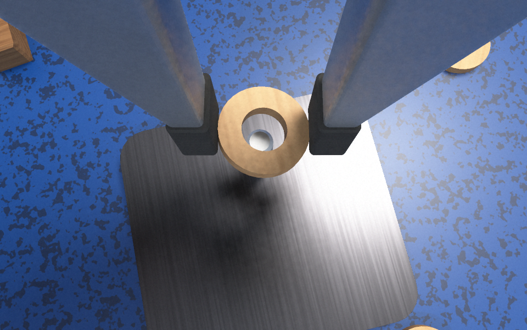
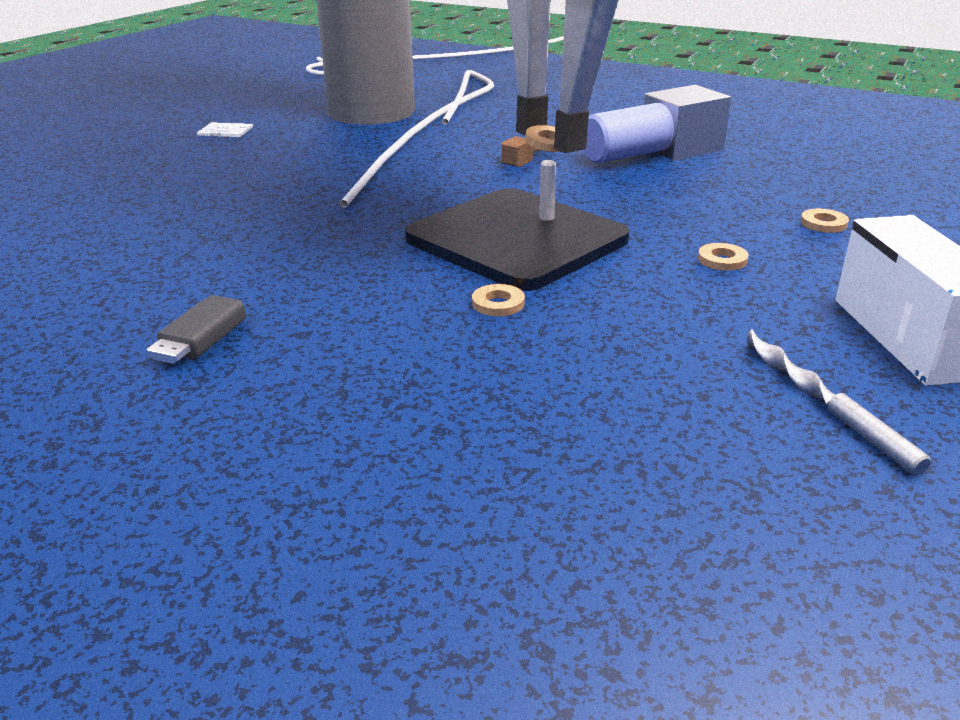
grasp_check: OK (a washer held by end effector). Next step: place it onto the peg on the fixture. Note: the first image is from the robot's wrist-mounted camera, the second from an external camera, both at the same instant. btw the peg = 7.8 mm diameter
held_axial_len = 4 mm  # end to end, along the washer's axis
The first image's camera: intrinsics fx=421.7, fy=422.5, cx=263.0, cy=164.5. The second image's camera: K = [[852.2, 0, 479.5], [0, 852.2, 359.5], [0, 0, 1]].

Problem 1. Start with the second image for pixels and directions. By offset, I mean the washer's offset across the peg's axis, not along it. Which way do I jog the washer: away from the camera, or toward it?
away
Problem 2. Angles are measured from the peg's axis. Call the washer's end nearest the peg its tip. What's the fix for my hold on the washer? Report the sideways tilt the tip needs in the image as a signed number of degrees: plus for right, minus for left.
8°
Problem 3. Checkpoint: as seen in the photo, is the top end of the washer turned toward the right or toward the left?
right
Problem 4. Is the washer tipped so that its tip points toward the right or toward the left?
Its tip points toward the left.
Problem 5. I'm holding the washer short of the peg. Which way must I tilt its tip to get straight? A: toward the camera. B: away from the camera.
A
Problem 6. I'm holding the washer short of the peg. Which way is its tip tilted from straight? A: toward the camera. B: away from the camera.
B
